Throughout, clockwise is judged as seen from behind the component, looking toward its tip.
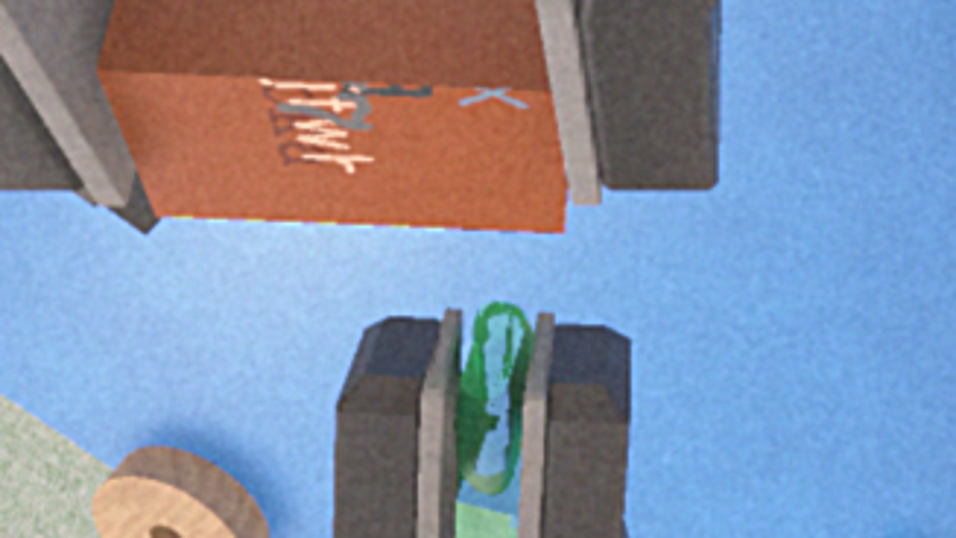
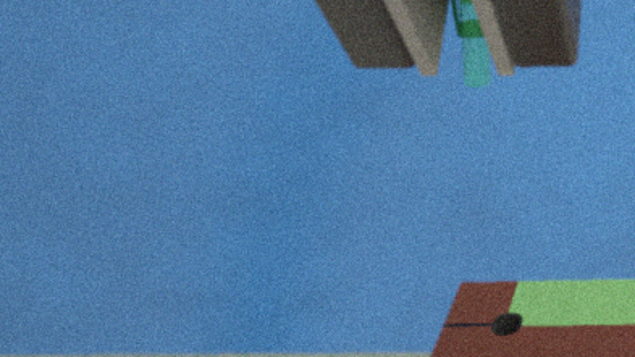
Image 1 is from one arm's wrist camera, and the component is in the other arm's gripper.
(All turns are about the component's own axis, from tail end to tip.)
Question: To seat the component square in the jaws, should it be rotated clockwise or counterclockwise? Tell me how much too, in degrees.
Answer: Clockwise, 12.0°
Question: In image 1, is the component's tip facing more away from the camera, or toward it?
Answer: Toward
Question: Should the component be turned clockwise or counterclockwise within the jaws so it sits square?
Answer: Clockwise
